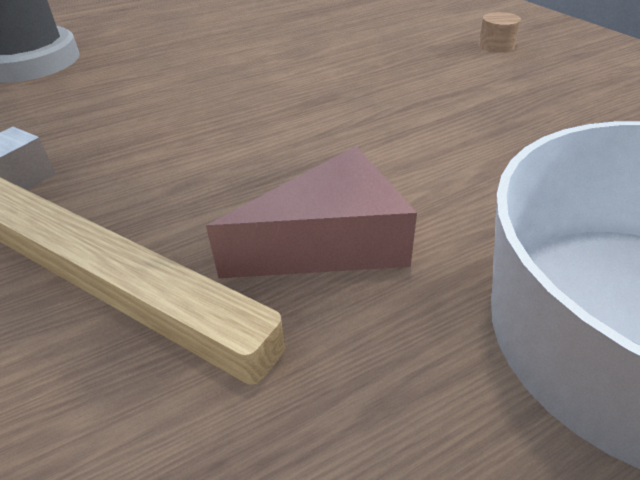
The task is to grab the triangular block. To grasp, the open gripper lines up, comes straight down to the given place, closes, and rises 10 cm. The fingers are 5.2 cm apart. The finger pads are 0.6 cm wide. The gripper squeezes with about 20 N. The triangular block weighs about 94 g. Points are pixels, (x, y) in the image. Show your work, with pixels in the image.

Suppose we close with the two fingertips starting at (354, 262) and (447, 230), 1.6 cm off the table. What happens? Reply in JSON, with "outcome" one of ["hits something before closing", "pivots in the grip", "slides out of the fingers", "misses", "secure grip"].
Way in: clear.
The fingers overlap it by 1.9 cm from their tips.
They meet a corner or a slope.
That's too steep for friction to hold.
Answer: {"outcome": "slides out of the fingers"}
